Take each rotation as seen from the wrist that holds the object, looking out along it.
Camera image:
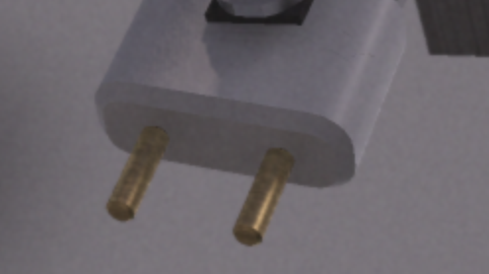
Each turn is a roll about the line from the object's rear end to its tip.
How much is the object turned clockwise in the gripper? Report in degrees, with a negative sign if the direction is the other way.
-9.7
